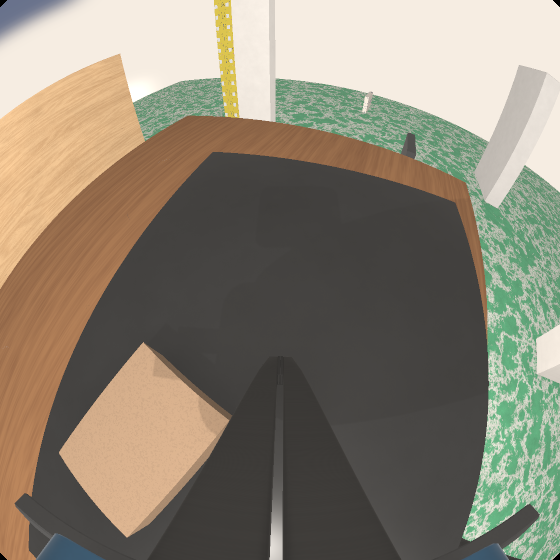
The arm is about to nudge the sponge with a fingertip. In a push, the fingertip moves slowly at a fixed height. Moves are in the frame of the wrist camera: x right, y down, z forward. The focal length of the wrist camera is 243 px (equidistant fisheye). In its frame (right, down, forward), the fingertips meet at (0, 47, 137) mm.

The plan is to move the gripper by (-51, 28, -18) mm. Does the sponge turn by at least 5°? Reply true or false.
false

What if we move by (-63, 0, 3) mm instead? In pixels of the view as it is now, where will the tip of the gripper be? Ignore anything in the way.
(180, 354)

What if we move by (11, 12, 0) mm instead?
(298, 378)
